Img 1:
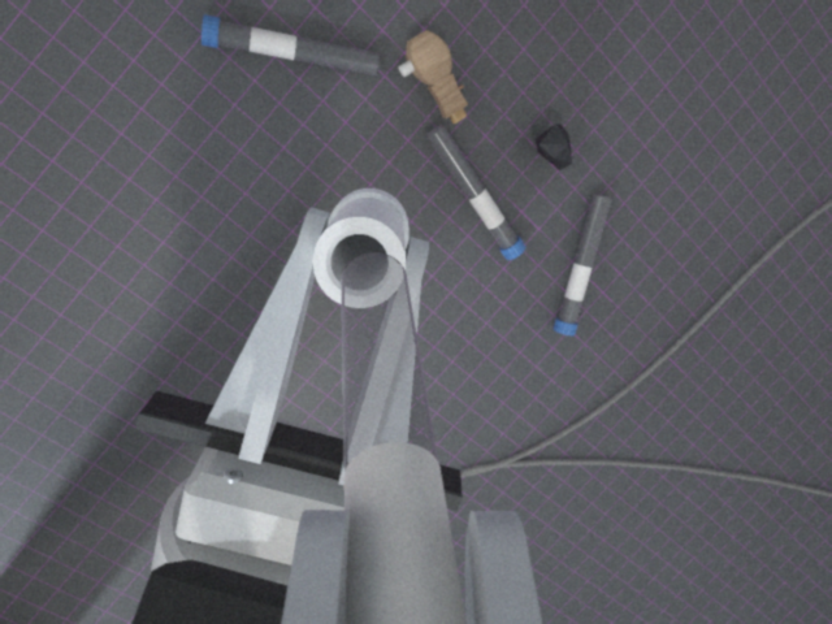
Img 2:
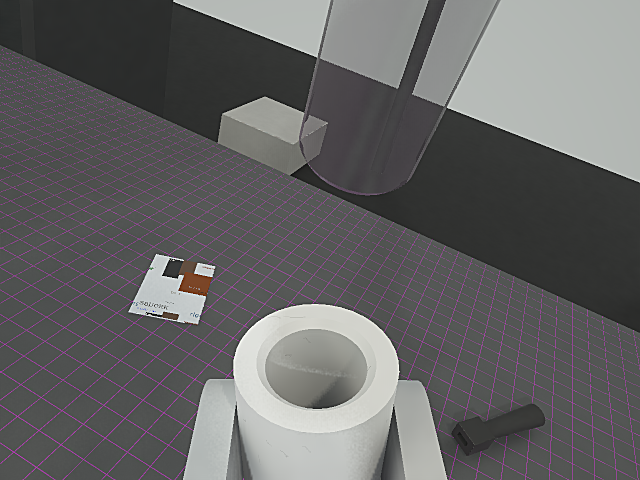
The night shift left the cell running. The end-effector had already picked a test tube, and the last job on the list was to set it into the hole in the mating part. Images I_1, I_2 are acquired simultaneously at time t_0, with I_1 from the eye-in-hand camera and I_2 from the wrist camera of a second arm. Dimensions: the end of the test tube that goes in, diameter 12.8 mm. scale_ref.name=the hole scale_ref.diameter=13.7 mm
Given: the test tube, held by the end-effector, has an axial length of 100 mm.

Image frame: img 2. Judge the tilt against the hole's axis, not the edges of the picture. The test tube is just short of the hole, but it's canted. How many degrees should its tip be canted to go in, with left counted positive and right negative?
-11.2°
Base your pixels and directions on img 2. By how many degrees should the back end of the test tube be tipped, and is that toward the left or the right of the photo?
11.2°, toward the left.
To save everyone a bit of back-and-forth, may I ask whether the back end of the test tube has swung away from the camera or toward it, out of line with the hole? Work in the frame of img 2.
Toward
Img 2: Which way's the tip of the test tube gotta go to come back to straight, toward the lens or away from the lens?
Toward
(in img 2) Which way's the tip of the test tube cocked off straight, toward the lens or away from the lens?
Away
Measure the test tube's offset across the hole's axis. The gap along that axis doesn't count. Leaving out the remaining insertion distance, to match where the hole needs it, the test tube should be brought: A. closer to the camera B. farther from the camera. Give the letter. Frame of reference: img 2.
A
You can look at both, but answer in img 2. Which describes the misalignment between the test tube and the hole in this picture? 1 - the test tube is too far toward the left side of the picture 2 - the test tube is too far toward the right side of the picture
2
